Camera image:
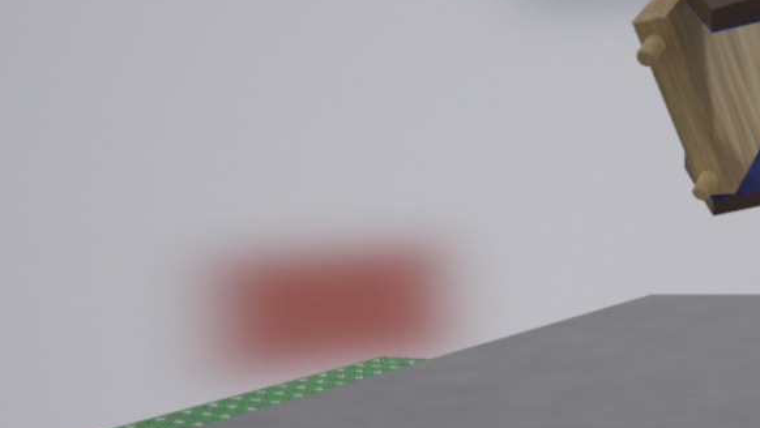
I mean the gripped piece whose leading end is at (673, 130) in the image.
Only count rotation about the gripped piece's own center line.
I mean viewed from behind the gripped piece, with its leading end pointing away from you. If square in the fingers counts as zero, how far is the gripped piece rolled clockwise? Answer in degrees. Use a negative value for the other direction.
+19
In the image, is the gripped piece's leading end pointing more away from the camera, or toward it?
Toward
